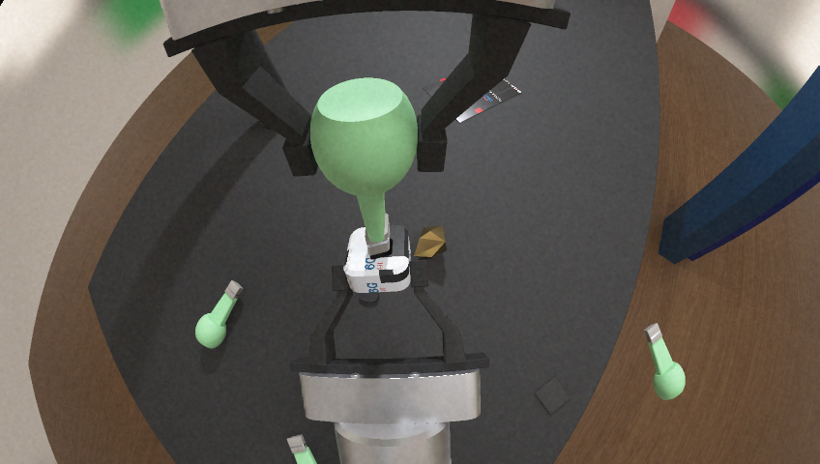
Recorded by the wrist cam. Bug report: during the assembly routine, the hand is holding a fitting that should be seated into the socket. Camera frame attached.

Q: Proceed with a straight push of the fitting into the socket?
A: No. Tilt the fitting's tail end 17 degrees away from the viewer, pivoting on its tip. Shift the fitting 0.6 mm to the right and 2.2 mm toward the viewer. Then push it straight in.
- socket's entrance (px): (381, 246)
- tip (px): (379, 241)
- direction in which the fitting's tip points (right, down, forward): [-0.02, 0.55, 0.84]
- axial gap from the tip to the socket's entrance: 2.2 mm
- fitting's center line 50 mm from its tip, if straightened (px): (364, 161)
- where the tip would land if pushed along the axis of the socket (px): (380, 244)
